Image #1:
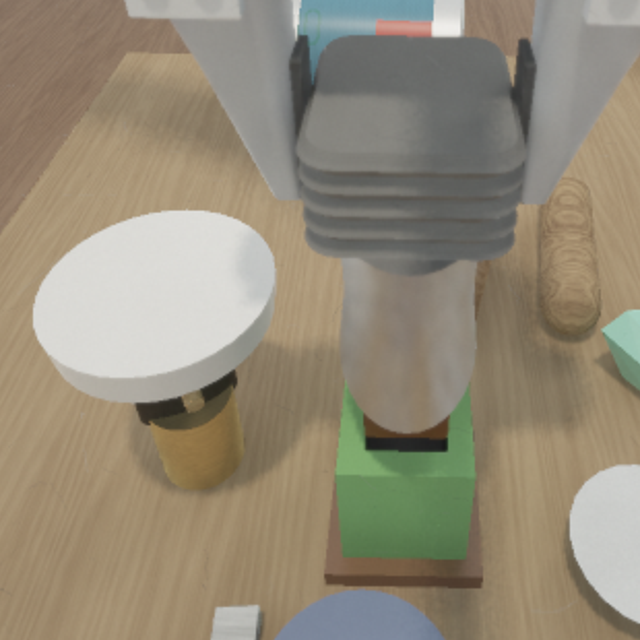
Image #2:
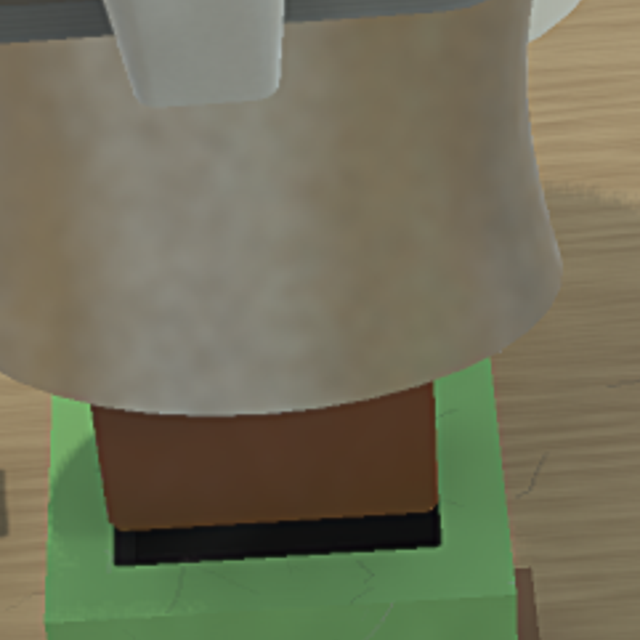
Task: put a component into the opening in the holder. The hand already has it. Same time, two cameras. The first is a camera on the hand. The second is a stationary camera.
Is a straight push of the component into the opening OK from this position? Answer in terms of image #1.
Yes. It's lined up and straight, so slide it straight in.
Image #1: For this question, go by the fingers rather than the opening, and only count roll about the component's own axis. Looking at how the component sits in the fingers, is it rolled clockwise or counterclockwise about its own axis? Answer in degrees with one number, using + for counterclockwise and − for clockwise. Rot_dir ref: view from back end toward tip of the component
0
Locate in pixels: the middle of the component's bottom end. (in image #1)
[407, 386]
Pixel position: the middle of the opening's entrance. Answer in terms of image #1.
[406, 397]
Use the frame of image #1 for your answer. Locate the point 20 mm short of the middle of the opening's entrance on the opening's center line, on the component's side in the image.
[407, 346]
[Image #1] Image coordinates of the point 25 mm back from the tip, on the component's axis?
[408, 320]
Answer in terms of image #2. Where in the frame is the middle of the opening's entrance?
[274, 477]
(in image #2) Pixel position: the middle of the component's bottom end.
[271, 447]
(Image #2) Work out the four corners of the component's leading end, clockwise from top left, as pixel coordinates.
[119, 385], [418, 366], [431, 511], [117, 531]
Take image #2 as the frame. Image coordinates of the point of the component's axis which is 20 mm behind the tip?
[256, 297]
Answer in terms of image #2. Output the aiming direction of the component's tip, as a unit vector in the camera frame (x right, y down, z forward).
[0.09, 0.71, 0.69]
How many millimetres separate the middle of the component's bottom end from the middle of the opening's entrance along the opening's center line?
4 mm
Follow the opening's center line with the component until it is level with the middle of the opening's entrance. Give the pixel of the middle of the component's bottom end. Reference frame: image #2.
[274, 477]
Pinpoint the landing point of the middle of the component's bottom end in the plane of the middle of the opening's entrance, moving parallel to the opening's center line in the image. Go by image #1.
[406, 397]
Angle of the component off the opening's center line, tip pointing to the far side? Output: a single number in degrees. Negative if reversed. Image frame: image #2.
0
